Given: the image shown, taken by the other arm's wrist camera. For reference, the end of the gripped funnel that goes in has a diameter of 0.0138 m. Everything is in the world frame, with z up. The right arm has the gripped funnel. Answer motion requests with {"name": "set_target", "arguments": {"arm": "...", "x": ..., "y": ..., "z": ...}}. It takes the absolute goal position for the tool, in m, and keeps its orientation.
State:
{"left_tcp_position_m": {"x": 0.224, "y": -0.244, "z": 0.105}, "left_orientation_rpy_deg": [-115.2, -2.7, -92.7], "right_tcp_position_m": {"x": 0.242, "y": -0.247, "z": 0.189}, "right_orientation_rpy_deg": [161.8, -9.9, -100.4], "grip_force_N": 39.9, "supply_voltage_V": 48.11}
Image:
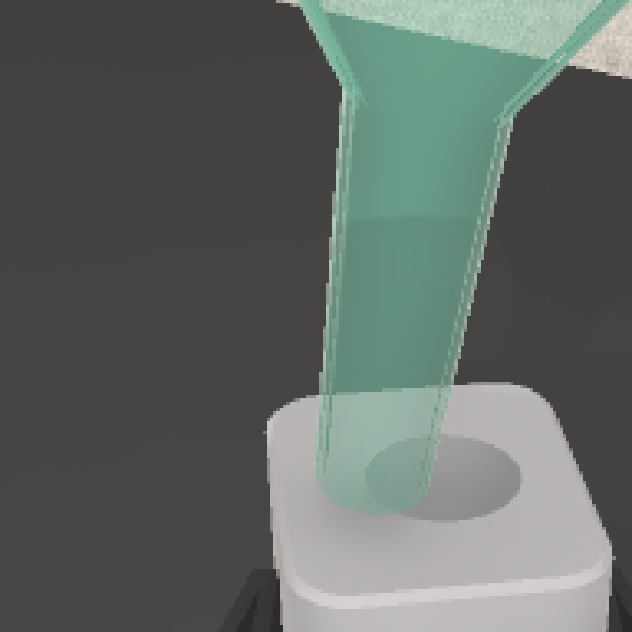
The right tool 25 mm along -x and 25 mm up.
{"name": "set_target", "arguments": {"arm": "right", "x": 0.217, "y": -0.247, "z": 0.214}}
